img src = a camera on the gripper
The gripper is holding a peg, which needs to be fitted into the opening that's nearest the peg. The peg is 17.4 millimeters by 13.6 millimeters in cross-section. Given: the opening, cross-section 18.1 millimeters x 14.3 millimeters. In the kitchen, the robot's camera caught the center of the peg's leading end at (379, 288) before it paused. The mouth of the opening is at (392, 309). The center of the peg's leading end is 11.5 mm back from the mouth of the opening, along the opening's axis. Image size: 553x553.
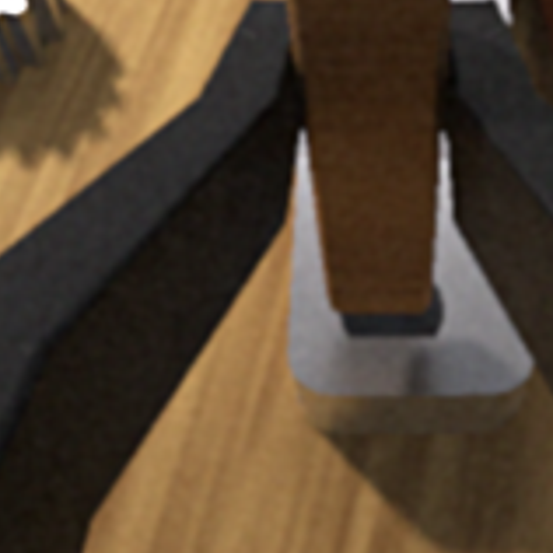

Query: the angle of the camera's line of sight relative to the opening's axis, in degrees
23

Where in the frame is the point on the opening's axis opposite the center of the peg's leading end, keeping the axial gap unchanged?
(391, 282)

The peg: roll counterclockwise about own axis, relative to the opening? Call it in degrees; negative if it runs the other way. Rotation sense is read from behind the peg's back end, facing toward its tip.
0
